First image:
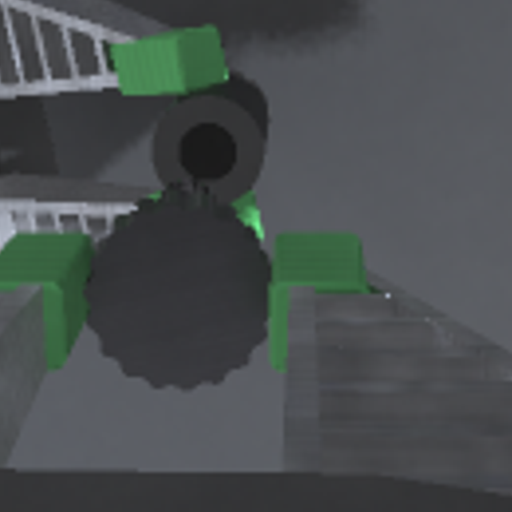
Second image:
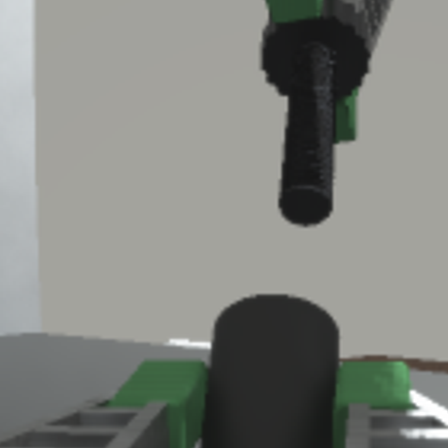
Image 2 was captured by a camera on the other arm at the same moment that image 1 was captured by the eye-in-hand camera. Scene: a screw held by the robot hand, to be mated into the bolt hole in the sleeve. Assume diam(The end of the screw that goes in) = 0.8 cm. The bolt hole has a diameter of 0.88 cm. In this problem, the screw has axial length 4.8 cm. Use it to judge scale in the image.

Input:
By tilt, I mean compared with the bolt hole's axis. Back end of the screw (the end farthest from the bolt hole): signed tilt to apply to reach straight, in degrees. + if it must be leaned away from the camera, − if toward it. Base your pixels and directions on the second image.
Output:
-4°

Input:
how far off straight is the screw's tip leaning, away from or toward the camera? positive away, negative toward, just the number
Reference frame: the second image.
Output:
-4°

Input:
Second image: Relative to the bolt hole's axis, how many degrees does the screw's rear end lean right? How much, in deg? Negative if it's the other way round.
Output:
0

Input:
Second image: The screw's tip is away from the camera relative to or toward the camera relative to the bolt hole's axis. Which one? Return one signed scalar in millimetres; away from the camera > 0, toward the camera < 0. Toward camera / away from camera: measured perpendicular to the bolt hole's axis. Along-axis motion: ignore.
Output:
-2.2

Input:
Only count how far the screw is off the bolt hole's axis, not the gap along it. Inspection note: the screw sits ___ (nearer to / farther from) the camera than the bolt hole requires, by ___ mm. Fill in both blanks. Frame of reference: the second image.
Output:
Nearer to, 2.2 mm

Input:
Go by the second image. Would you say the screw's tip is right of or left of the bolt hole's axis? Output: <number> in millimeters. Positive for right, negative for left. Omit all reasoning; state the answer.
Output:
2.7

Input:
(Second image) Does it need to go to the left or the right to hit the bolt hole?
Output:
left

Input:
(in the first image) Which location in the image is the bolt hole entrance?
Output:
(207, 152)

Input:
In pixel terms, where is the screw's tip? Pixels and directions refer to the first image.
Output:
(186, 206)

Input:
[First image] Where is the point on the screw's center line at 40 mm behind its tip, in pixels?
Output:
(180, 280)

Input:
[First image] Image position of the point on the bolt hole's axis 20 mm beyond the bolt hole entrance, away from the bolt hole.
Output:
(197, 178)

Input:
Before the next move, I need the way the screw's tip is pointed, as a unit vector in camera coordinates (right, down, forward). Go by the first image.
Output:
[-0.03, -0.31, 0.95]

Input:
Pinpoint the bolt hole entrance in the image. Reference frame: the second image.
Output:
(276, 335)

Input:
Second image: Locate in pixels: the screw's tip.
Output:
(305, 207)

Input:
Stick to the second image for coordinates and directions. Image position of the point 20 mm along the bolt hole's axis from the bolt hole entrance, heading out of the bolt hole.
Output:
(285, 230)

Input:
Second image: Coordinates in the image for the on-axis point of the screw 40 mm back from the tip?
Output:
(315, 61)

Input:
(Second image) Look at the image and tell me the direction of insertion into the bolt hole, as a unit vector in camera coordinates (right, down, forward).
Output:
[-0.02, 0.83, -0.56]

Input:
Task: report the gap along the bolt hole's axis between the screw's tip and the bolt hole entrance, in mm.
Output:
22.7 mm

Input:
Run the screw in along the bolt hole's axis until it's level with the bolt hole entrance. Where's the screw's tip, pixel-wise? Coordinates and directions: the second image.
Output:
(297, 326)

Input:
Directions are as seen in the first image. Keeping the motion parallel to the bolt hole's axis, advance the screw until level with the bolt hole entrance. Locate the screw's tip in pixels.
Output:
(199, 173)
